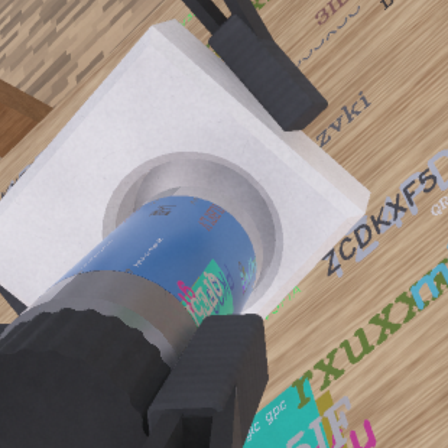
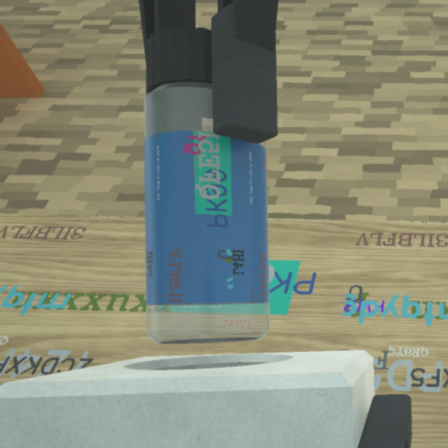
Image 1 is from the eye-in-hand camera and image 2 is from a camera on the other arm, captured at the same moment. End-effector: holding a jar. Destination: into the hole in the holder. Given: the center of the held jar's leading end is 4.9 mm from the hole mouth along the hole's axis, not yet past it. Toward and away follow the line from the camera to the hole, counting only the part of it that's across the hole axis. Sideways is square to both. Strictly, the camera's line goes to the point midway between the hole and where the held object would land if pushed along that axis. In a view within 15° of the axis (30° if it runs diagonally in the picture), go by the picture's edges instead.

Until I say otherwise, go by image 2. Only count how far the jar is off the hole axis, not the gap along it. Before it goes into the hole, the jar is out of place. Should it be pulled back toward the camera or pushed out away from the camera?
Pulled back
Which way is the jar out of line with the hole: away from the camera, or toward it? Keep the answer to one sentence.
It is out of line away from the camera.
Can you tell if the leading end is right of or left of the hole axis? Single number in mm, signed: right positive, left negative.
-0.5
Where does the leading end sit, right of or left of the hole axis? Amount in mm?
Left, 0.5 mm
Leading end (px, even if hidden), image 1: x=196, y=249
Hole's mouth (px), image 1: x=192, y=239
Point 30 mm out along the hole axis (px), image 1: x=146, y=296
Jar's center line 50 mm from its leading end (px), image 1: x=105, y=366
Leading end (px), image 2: x=210, y=340
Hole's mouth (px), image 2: x=213, y=360
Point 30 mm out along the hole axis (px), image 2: x=211, y=237
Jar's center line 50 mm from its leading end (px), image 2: x=207, y=137
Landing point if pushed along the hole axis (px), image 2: x=210, y=360
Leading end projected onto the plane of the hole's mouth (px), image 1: x=202, y=241
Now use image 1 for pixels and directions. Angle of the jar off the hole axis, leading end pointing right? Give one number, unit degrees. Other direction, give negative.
0
